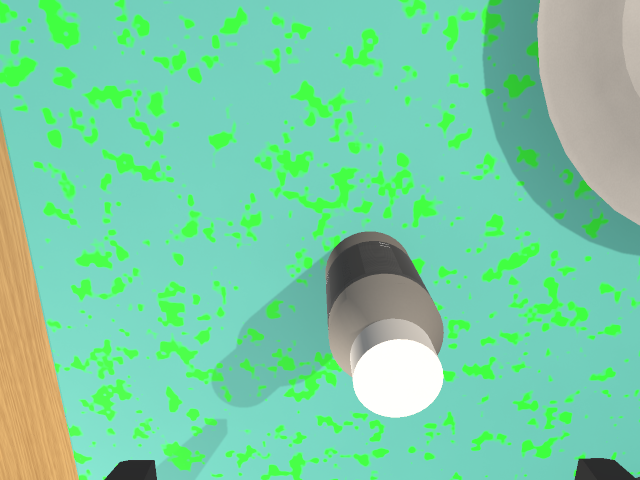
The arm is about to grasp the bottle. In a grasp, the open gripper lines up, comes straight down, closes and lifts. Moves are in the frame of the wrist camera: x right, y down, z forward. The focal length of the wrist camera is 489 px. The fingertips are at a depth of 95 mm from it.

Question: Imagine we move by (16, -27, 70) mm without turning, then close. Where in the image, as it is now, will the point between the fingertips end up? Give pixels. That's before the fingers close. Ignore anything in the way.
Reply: (393, 294)

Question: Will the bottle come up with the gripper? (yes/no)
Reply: no

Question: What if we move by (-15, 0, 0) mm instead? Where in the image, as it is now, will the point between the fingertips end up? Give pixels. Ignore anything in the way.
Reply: (290, 470)

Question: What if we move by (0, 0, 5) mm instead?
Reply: (364, 459)

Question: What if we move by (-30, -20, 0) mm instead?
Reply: (214, 368)

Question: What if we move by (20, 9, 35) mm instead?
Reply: (428, 444)

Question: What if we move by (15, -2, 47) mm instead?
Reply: (404, 389)

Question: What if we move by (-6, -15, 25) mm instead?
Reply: (333, 363)

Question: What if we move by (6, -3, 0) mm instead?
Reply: (396, 453)
